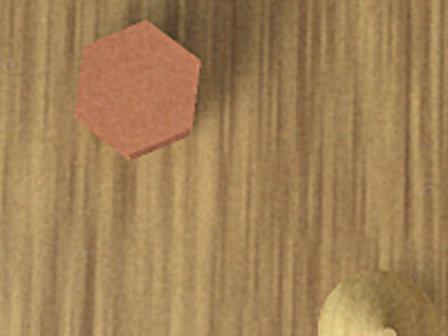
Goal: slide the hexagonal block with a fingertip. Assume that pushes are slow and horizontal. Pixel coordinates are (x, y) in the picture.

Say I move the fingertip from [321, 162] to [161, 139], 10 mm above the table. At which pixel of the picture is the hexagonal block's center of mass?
[137, 92]

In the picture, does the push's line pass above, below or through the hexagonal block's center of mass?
Below it

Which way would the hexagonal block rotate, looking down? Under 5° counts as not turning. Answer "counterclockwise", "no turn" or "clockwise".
clockwise
